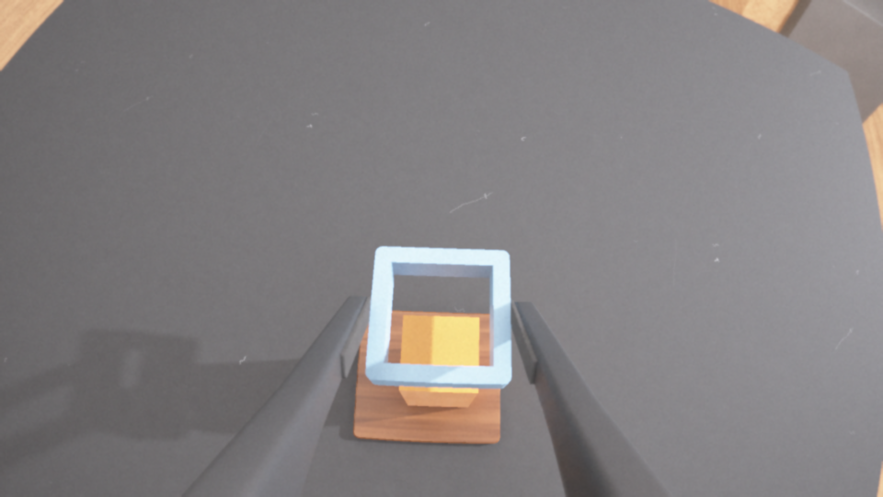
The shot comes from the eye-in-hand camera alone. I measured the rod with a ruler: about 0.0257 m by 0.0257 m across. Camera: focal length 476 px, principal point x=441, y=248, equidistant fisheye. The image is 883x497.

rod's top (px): x=440, y=353
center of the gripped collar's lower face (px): x=440, y=322
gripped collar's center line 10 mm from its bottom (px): x=440, y=313
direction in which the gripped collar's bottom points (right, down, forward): [-0.01, 0.42, 0.91]
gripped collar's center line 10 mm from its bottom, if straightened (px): x=440, y=313
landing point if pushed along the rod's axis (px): x=439, y=331
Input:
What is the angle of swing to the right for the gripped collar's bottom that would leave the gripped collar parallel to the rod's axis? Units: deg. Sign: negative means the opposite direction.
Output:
0
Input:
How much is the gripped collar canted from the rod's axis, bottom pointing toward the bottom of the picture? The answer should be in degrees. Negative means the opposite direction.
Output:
0
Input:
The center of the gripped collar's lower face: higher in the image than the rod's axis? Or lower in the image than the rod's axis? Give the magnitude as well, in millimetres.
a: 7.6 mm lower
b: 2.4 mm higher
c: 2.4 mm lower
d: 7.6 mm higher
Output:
d
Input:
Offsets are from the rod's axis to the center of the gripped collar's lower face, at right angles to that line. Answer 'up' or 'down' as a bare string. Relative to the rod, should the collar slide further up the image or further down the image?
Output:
down
